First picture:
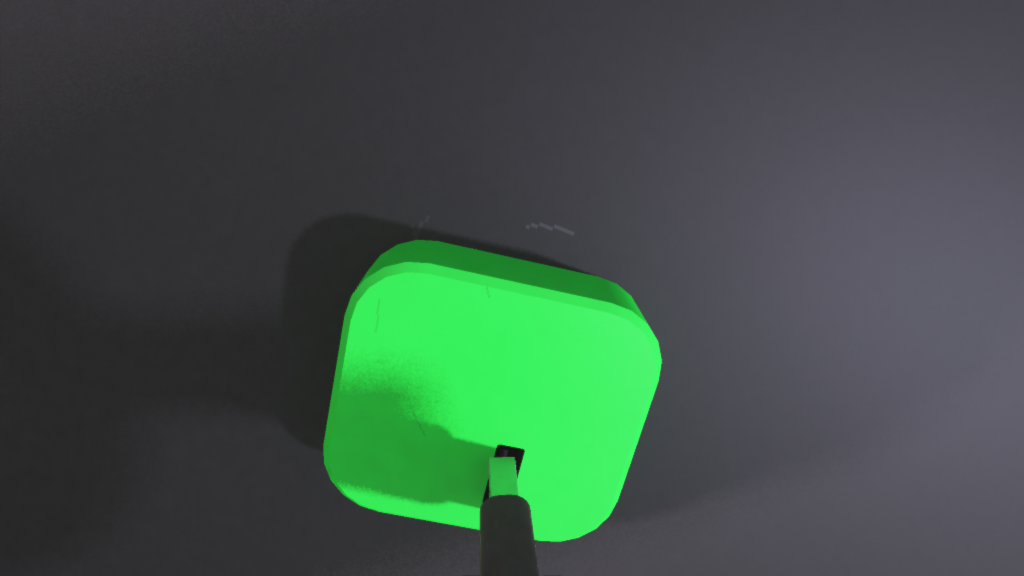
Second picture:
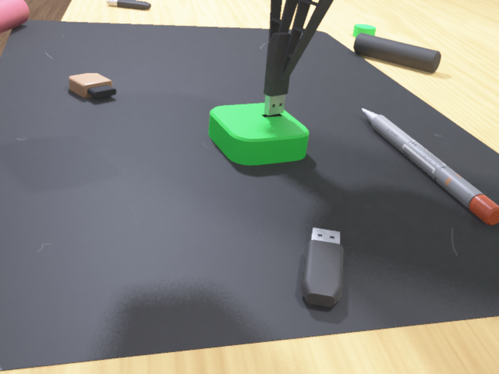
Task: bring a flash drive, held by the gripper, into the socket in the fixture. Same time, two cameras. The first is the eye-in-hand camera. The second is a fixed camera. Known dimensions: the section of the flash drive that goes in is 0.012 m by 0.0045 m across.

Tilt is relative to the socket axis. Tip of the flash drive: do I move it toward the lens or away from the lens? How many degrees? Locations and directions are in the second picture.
Away from the lens, 2°

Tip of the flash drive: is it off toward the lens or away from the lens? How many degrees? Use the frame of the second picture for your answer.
Toward the lens, 2°

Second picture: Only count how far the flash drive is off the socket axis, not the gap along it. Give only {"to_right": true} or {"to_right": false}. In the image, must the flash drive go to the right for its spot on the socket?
{"to_right": false}

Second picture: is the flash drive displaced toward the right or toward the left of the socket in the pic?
toward the right

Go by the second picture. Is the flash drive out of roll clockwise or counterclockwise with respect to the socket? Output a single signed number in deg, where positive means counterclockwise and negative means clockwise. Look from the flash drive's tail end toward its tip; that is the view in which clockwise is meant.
13

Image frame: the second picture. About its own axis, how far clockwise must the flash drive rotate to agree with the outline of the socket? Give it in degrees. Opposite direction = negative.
13

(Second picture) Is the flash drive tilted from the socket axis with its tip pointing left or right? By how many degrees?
right, 1°
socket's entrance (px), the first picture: [503, 476]
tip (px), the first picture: [501, 486]
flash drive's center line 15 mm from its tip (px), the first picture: [506, 548]
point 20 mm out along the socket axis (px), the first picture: [504, 560]
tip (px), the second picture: [273, 113]
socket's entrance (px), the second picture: [271, 115]
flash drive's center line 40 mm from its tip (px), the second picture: [280, 45]
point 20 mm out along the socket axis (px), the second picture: [275, 82]
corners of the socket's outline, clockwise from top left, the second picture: [260, 114], [279, 113], [283, 116], [264, 117]
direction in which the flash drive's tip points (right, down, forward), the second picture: [-0.08, 0.90, 0.44]
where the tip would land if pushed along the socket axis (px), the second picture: [273, 115]
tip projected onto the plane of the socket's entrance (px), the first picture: [501, 481]
